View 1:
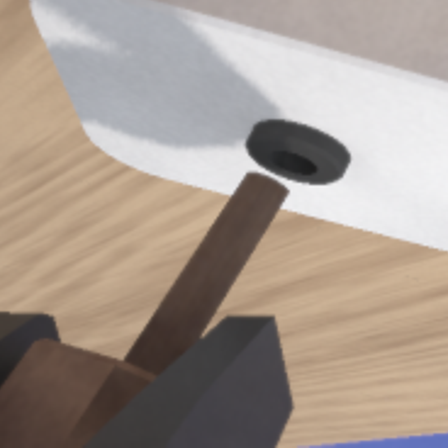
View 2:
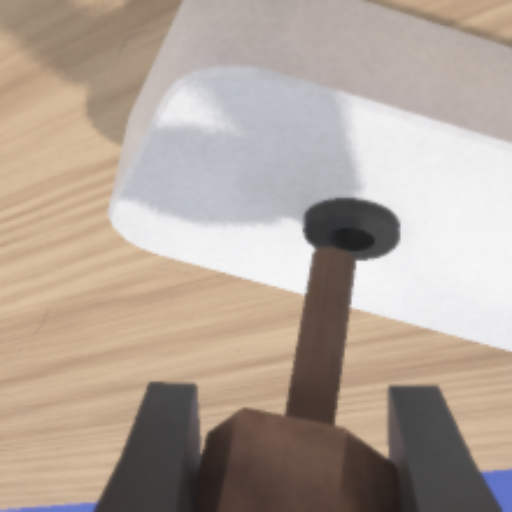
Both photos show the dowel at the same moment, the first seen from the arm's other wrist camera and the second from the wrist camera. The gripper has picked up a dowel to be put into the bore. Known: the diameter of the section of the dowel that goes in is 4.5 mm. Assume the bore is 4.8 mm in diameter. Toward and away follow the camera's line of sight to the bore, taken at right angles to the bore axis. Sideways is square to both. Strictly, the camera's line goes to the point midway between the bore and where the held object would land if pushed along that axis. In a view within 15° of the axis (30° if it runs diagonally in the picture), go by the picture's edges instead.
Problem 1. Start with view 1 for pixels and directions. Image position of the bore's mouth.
[293, 163]
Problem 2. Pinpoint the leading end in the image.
[268, 183]
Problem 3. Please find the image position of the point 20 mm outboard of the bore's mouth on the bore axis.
[180, 387]
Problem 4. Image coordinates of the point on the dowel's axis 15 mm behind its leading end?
[164, 345]
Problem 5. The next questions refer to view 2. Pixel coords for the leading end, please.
[334, 258]
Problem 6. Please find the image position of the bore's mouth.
[351, 239]
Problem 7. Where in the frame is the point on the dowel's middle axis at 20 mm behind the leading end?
[300, 475]
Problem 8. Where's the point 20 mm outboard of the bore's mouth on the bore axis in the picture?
[350, 454]
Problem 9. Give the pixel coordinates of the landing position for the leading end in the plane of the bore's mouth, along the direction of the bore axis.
[334, 239]
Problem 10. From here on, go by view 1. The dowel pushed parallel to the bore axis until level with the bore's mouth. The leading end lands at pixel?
[278, 162]
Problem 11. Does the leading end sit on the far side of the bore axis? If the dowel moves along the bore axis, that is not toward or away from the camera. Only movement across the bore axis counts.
yes
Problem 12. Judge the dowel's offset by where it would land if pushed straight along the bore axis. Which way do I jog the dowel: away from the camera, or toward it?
toward
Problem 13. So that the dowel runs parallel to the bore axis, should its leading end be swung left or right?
left
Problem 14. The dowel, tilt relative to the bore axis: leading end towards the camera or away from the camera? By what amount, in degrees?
towards, 4.2°
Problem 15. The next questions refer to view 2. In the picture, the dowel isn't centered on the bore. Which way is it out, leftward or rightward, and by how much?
Leftward, 1.7 mm
